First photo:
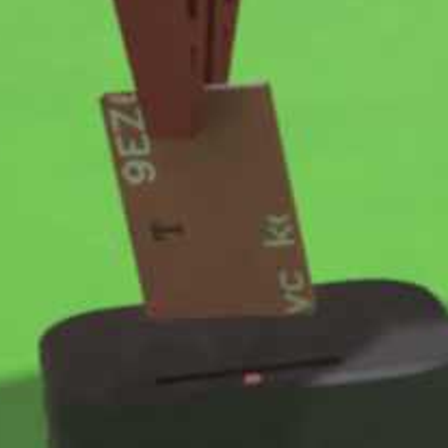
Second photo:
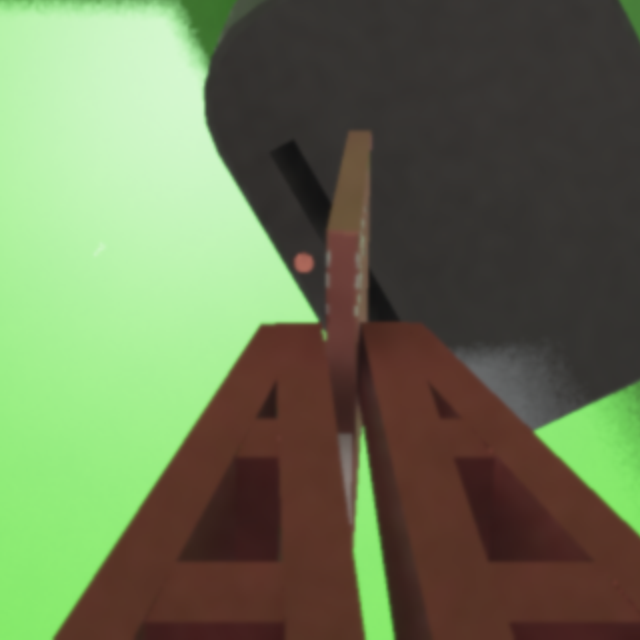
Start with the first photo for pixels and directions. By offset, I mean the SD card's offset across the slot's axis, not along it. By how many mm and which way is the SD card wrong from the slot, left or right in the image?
1.5 mm left
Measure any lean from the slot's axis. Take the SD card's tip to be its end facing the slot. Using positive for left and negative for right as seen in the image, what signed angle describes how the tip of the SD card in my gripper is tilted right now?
-6.7°
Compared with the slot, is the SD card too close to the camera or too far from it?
Too far
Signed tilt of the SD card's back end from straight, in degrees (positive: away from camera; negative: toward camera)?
-2.9°
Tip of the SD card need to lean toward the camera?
Yes
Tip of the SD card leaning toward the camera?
No
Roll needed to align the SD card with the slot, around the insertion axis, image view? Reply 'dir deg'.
ccw 30.0
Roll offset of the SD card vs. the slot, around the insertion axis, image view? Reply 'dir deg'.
cw 30.0
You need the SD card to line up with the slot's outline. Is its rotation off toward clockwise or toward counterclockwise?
It's off toward clockwise.
